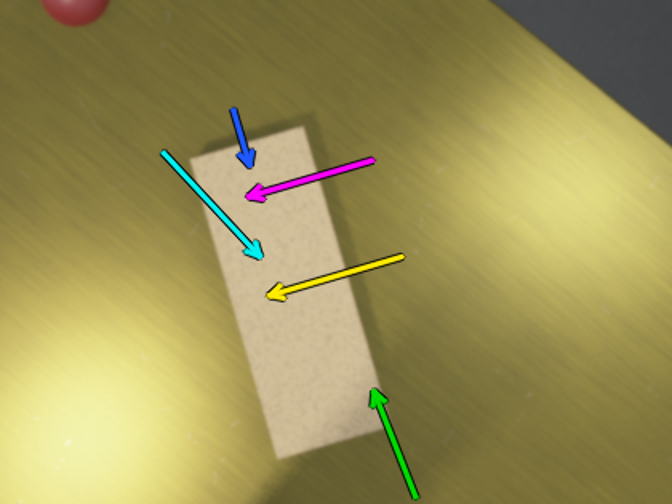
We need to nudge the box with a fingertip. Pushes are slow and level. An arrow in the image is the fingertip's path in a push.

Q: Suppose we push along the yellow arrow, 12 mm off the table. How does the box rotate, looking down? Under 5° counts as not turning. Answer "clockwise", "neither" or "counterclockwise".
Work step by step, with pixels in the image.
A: The push goes from (401, 256) to (269, 295).
In the image, it goes mostly left.
The center of mass is at (290, 288).
The push's line passes through the center of mass.
Pushing left, through the center of mass, slides it with almost no turn.
Answer: neither
